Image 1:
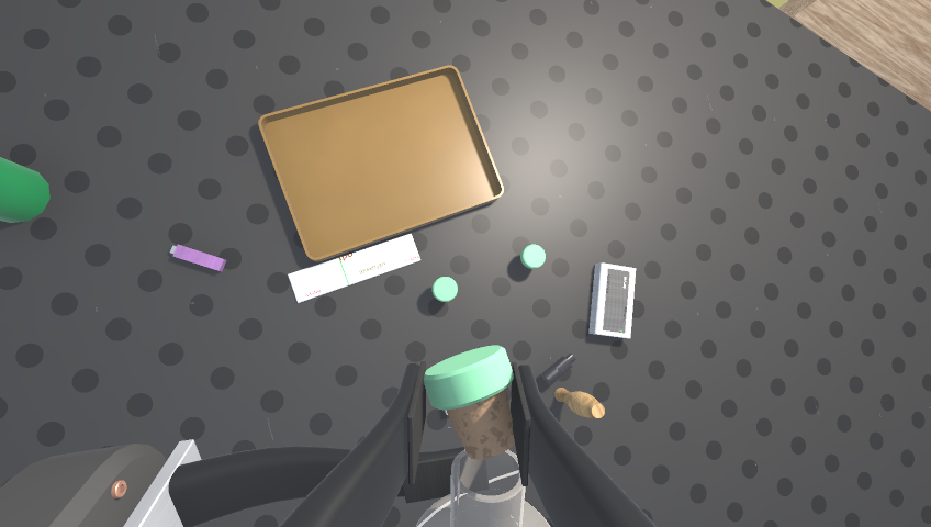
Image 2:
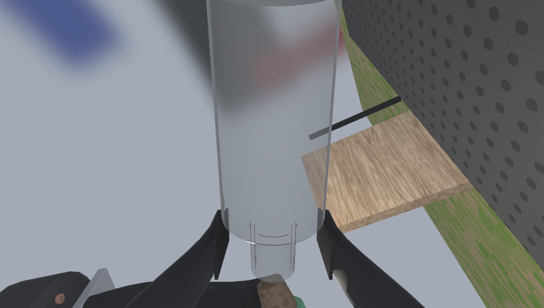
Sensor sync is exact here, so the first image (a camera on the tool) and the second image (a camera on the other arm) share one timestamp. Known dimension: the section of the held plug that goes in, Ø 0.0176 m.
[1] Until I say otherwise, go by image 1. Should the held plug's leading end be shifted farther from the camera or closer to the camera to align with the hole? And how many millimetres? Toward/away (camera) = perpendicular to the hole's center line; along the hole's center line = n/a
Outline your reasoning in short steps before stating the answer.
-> Image 1: leading end at (492, 446), hole at (488, 470)
Image 2: leading end at (269, 281), hole at (273, 266)
Let g be the gap along the axis, d the offset away from image 1's camera, and s the offset to the right in image 1
s ≈ 0.6 mm
In image 1 it looks 6.1 mm out along the axis: 0.71 g + 0.7 d = 6.1
In image 2 it looks -1.9 mm across the axis (right is positive): 0.98 d - 0.21 s = -1.9
Solving: g = 10.4 mm, d = -1.8 mm
Answer: Farther, 1.8 mm
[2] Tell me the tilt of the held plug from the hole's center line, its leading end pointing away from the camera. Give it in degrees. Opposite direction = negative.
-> -20
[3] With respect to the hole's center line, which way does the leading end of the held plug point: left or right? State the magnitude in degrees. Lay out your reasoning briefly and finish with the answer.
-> Leading end at (492, 446)
20 mm back along its center line: (469, 378)
If it were straight, that would be at (495, 386)
The difference has a component of 27.1 px left
At about 3.65 px/mm, that's 27.1 / 3.65 = 7.4 mm
Its back end leans asin(7.4 / 20) = 22° that way, so its leading end points right
Answer: Right, 22°
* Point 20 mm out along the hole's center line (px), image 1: (491, 413)
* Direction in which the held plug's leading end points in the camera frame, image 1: [0.32, 0.95, -0.02]
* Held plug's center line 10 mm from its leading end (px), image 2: (276, 299)
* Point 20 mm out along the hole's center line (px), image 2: (272, 296)
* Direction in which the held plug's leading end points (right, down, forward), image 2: [-0.38, -0.92, -0.01]
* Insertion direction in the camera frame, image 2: [0.00, -0.94, -0.33]
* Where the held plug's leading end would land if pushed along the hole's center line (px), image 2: (269, 265)
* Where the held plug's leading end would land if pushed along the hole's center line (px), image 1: (490, 475)
